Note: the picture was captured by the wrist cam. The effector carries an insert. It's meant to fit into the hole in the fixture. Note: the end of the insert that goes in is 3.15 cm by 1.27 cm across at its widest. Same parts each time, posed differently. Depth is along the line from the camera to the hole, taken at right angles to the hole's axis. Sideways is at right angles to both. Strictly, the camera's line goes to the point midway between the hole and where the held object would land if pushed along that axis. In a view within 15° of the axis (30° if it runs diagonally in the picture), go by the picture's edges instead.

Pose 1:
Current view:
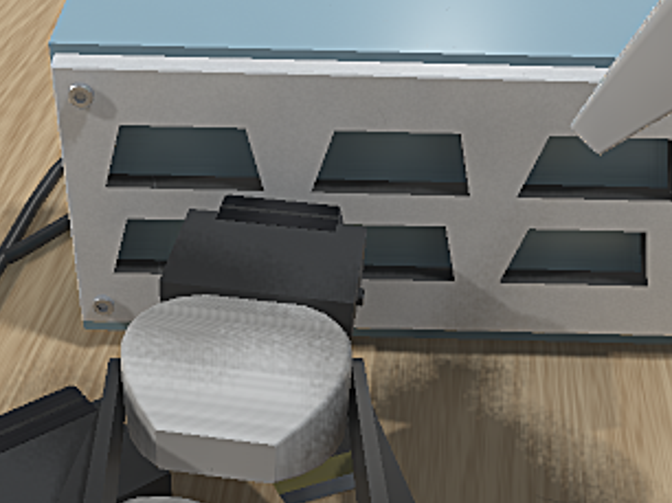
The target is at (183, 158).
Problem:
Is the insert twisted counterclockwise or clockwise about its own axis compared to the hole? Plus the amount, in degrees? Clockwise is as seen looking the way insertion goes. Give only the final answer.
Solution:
0°
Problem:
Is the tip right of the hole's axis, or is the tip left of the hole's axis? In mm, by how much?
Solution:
Right, 21.5 mm
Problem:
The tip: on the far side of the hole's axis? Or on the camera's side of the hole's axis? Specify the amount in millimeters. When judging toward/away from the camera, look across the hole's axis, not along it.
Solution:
Far side, 11.7 mm
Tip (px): (282, 225)
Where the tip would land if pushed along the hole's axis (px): (282, 216)

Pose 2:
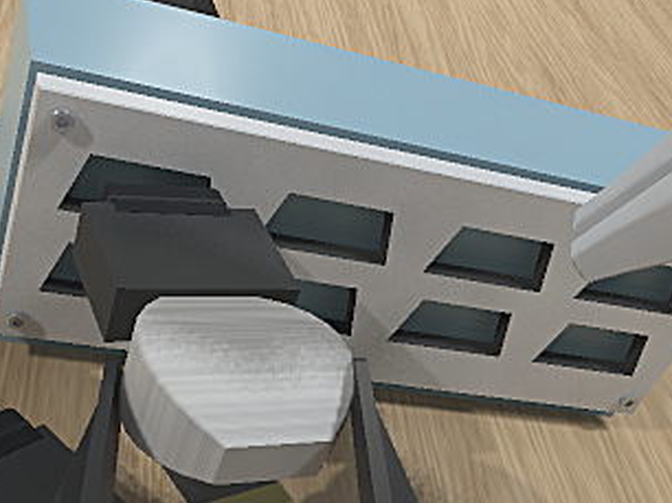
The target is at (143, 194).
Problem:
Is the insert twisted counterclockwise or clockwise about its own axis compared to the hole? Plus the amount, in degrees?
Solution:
Counterclockwise, 2°
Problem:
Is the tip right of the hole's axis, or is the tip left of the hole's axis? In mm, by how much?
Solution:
Right, 1.8 mm
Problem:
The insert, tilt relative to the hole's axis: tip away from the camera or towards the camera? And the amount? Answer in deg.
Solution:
Towards, 4°
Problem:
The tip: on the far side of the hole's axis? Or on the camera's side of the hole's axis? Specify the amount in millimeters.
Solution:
Far side, 1.0 mm
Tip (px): (155, 210)
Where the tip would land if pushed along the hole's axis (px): (152, 197)

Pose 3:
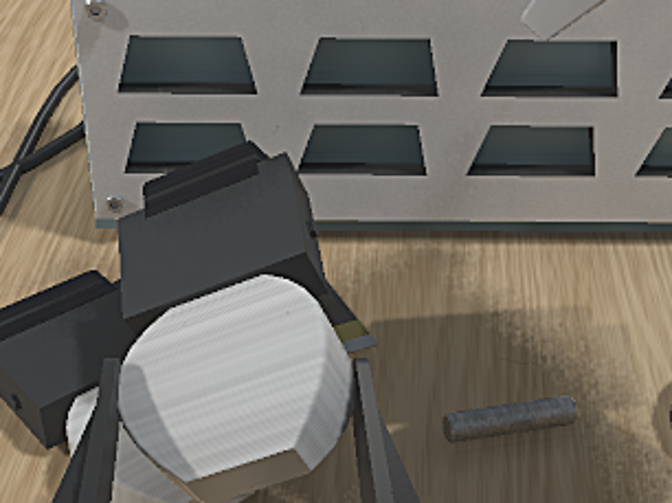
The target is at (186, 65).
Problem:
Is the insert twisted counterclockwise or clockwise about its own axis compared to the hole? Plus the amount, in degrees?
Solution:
Counterclockwise, 24°
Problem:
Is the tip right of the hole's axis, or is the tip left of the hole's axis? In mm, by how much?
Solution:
Right, 6.4 mm
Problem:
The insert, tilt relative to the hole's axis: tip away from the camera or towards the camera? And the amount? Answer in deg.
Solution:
Towards, 10°
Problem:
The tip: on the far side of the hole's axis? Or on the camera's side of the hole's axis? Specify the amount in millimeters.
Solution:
Far side, 1.9 mm
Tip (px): (209, 181)
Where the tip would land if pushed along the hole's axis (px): (213, 75)

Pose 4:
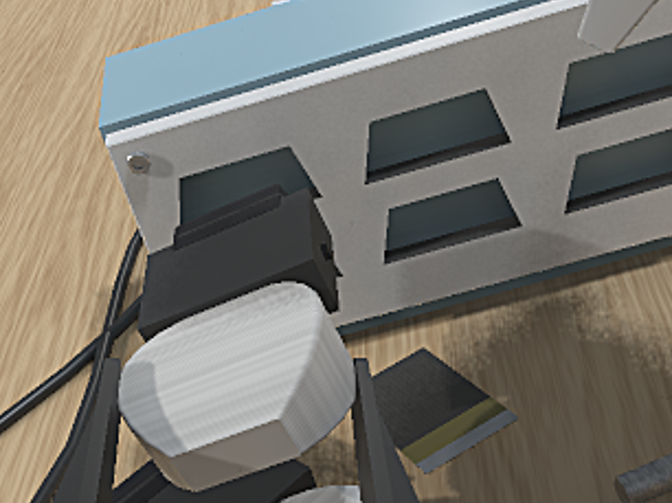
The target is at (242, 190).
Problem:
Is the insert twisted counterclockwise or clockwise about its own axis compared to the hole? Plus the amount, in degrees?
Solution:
Counterclockwise, 10°
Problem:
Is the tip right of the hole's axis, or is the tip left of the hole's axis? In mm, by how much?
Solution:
Left, 1.8 mm
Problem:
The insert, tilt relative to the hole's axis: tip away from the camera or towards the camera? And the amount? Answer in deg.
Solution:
Towards, 2°
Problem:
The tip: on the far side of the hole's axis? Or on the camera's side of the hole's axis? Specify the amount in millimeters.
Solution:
Far side, 1.1 mm
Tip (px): (239, 227)
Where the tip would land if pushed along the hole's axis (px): (235, 195)

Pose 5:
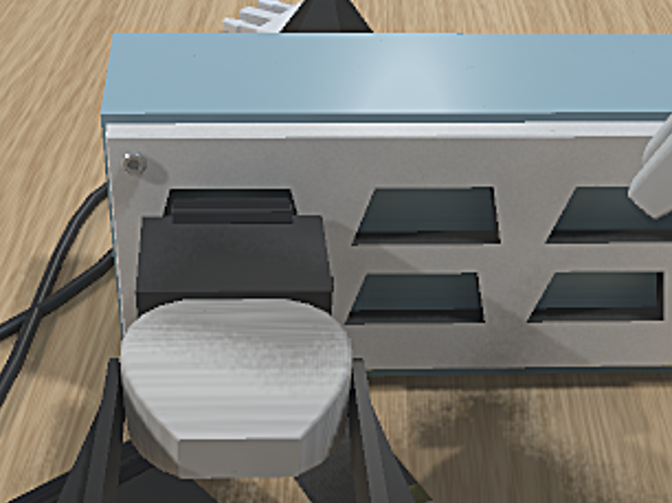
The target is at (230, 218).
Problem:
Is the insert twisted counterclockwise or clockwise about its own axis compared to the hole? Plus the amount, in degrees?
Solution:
0°
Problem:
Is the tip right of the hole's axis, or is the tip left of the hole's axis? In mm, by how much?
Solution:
Right, 0.2 mm
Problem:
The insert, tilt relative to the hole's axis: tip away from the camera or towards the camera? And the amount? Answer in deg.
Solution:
Towards, 1°
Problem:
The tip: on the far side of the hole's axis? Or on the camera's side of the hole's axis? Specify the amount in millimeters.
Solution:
Camera's side, 0.7 mm
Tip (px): (231, 223)
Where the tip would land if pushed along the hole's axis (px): (231, 215)

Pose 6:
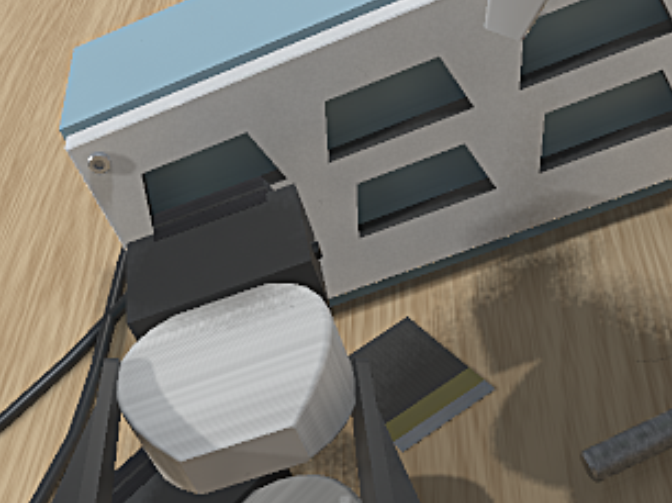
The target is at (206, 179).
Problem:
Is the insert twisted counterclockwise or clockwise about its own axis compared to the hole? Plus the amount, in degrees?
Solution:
Clockwise, 2°
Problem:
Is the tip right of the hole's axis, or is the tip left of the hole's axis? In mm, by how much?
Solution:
Right, 2.3 mm
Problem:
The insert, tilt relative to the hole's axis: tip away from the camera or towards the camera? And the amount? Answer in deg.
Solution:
Towards, 1°
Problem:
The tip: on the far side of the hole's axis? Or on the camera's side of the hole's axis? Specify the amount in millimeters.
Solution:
Camera's side, 1.1 mm
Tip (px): (218, 217)
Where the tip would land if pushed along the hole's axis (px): (216, 175)

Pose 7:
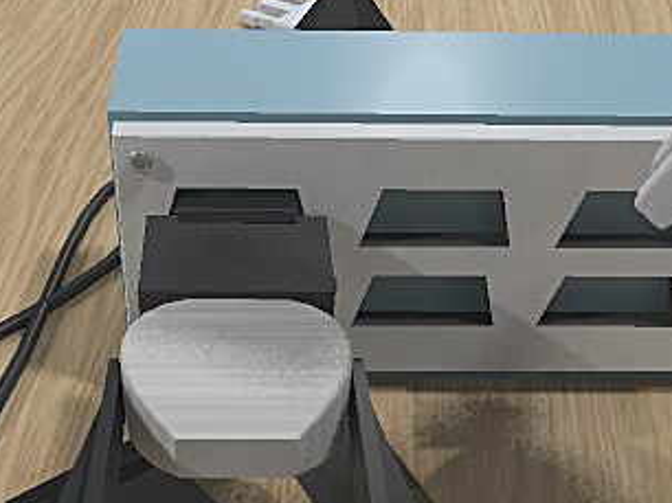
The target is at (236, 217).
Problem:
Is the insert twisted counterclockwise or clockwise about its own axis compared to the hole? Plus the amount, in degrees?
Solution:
0°
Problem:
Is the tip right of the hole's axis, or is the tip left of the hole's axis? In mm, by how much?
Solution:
0.0 mm
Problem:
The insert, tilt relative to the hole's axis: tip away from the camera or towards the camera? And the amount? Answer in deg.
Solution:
0°
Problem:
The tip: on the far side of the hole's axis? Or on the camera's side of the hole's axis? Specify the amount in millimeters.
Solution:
0.0 mm
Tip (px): (236, 222)
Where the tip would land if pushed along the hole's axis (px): (236, 217)

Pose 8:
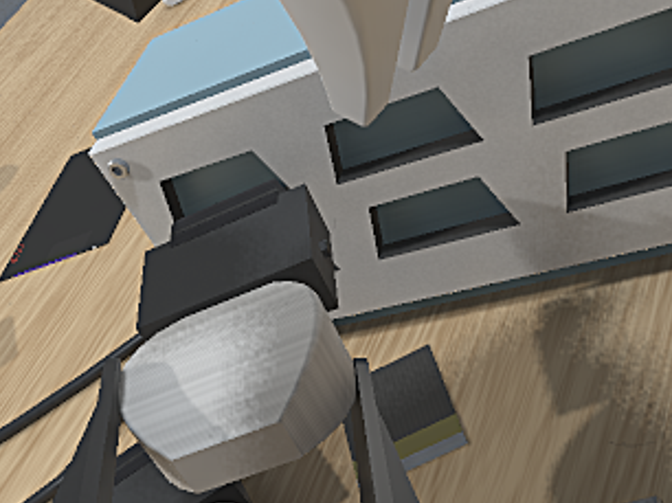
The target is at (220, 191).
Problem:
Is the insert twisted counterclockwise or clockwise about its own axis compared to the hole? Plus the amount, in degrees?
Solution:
Clockwise, 3°
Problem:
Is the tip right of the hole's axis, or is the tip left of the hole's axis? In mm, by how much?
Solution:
Right, 6.1 mm
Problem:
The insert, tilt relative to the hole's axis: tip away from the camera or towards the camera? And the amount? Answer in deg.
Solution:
Away, 13°
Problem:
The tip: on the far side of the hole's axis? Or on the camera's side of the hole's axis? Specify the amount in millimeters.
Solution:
Camera's side, 6.9 mm
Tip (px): (236, 222)
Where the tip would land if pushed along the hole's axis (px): (255, 181)
